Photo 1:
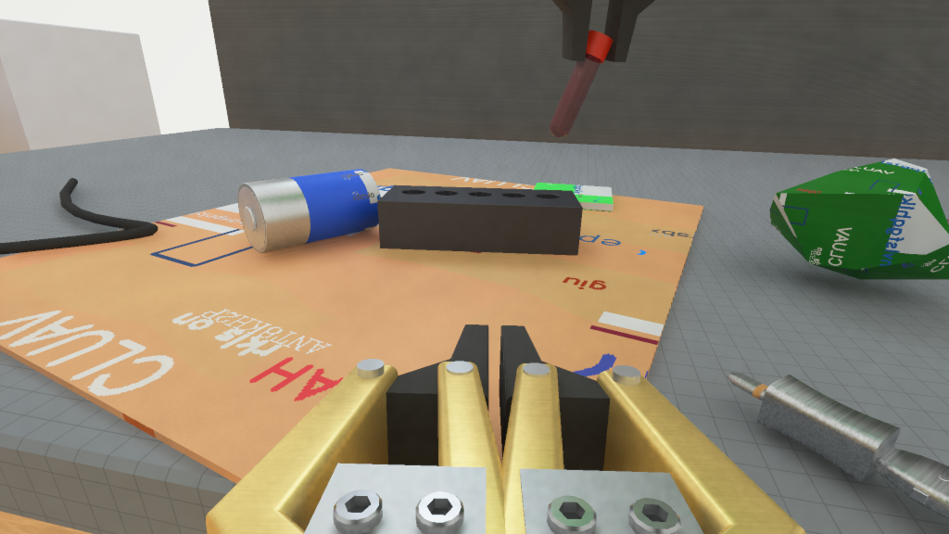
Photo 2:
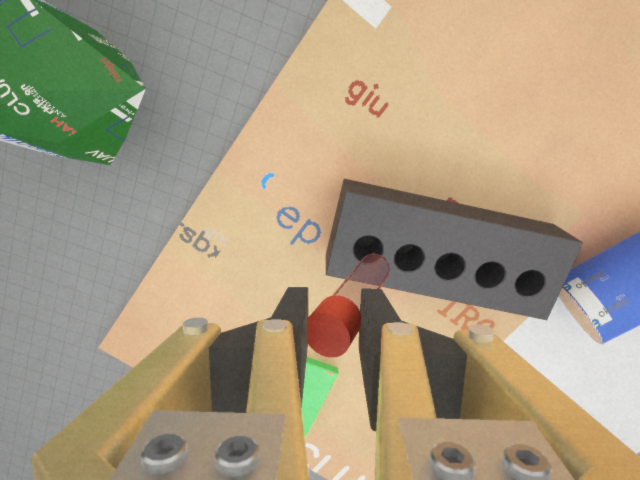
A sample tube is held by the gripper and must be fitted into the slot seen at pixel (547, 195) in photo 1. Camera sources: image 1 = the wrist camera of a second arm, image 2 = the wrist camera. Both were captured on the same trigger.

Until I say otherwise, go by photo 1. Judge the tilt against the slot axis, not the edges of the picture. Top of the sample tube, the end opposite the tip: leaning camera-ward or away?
Away
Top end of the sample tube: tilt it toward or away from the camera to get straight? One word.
toward
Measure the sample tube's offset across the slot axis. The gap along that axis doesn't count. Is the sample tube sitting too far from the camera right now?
No
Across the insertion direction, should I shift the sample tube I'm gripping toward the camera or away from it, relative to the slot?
I should shift it away from the camera.
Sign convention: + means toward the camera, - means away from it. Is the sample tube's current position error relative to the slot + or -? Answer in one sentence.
The error is +.
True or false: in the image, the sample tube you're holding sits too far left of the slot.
False
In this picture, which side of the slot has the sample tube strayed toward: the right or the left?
It has strayed toward the right.
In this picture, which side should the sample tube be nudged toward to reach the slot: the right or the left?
It should be nudged toward the left.
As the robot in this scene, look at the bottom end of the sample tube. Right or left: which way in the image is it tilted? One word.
left
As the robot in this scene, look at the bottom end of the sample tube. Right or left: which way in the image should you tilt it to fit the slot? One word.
right
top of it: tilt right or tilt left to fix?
left
